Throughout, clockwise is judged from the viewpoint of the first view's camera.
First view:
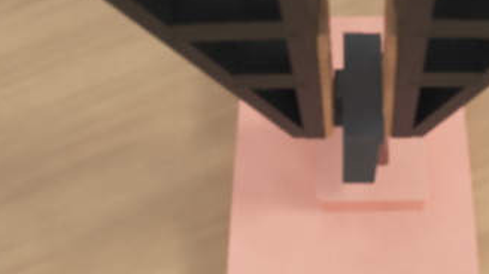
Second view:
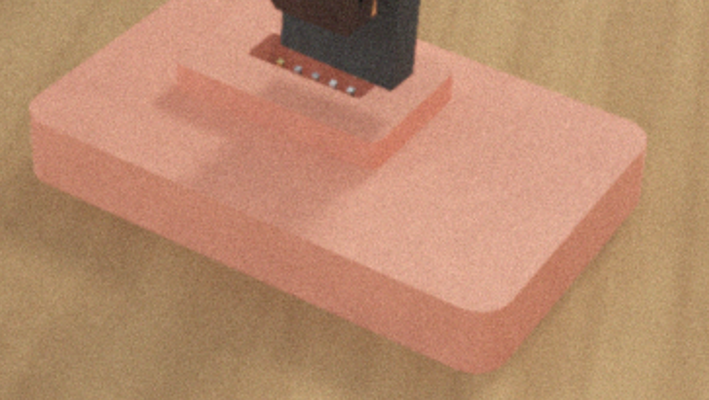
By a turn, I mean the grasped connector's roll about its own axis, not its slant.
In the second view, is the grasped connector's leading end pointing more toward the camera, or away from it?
Away
